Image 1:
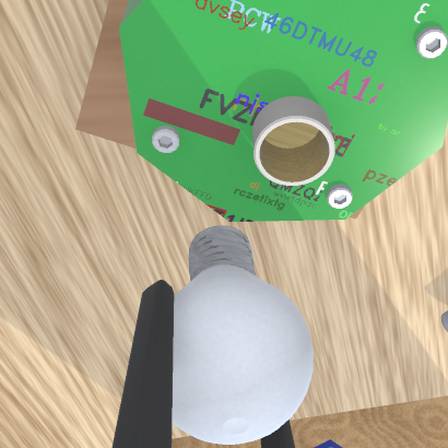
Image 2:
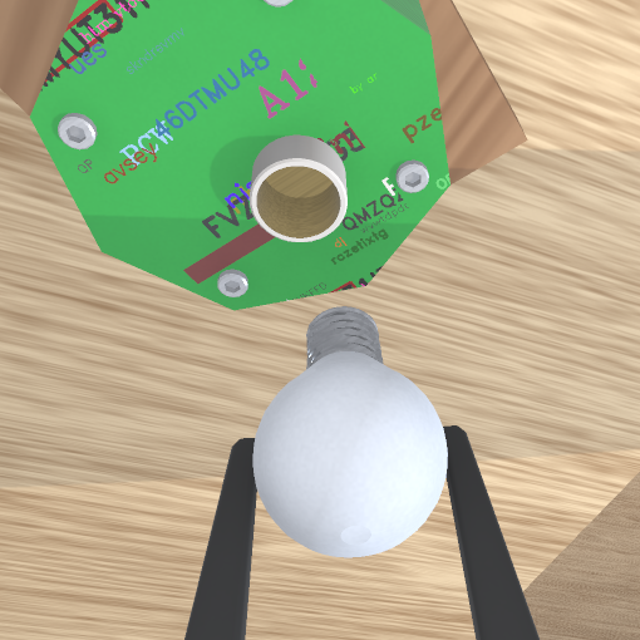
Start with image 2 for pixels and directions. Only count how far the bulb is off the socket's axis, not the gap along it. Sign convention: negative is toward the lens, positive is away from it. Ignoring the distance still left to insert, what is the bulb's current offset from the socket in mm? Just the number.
24.2
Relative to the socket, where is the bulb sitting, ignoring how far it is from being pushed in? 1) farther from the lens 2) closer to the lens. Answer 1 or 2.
1
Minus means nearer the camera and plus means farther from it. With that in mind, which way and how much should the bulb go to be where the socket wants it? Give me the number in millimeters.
-24.2 mm
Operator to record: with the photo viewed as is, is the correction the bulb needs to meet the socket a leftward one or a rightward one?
Leftward
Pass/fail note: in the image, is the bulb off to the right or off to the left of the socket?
Off to the right
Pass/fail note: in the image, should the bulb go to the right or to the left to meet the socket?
To the left
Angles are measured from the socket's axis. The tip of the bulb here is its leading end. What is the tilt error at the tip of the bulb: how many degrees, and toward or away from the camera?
5° away from the camera
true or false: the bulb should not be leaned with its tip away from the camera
true
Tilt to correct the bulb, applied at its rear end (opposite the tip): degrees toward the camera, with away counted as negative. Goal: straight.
-5°
